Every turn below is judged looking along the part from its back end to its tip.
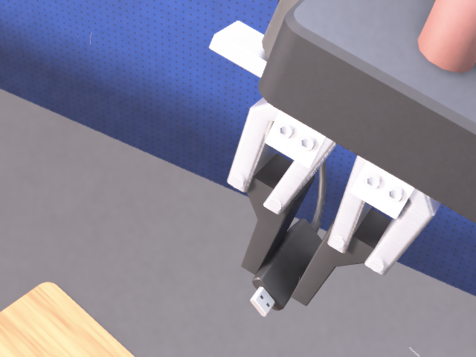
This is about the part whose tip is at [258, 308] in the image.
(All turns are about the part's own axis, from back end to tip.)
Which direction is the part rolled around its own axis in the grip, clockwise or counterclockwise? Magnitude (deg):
counterclockwise, 30°
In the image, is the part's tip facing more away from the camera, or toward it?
toward
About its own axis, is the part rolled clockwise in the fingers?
no
